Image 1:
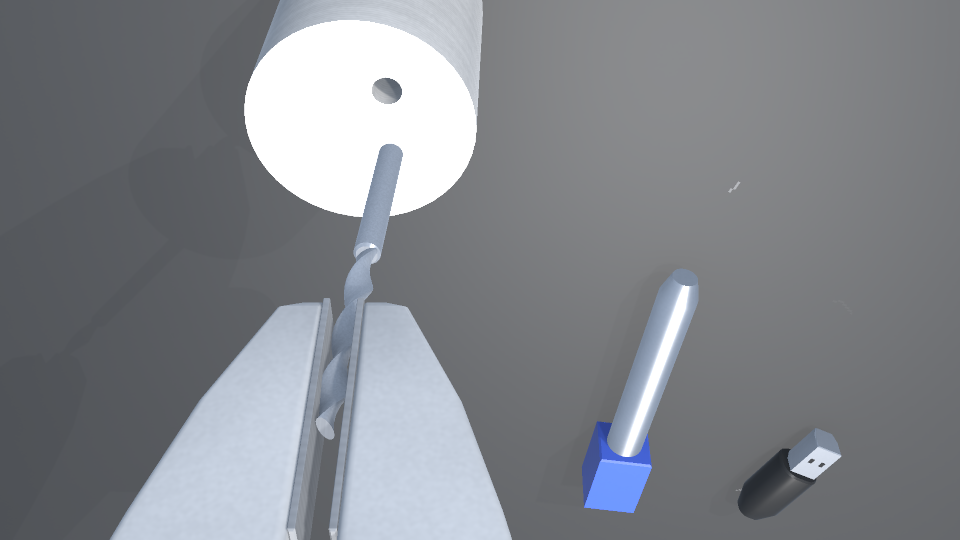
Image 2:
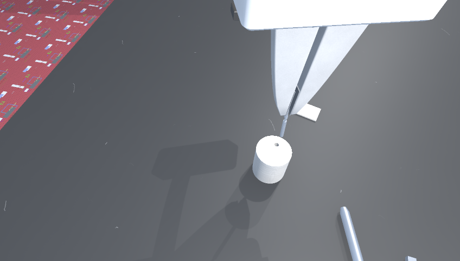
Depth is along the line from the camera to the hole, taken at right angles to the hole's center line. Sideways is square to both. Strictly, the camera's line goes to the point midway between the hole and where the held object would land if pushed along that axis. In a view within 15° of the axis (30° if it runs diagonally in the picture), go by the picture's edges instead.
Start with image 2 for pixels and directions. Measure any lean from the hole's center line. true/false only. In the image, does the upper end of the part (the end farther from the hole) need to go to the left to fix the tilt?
false

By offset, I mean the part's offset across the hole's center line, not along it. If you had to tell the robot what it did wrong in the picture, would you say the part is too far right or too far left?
I'd say it's too far right.
